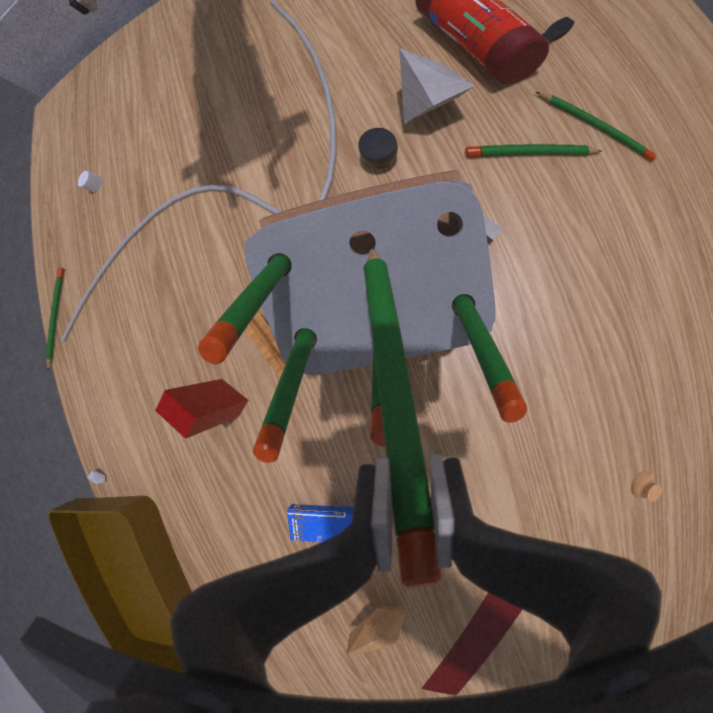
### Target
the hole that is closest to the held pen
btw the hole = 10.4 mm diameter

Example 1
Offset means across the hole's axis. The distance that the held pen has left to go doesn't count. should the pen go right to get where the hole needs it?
no

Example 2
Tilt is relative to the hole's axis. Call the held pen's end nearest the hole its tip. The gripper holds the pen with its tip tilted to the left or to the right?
The tip is tilted to the left.

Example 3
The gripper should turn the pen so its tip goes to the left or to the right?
So the tip goes to the right.

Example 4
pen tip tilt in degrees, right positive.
-6

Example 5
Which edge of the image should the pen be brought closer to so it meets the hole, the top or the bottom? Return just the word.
bottom

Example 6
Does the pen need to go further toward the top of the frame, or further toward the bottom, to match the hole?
Further toward the bottom

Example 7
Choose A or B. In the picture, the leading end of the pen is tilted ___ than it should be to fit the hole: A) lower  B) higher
B
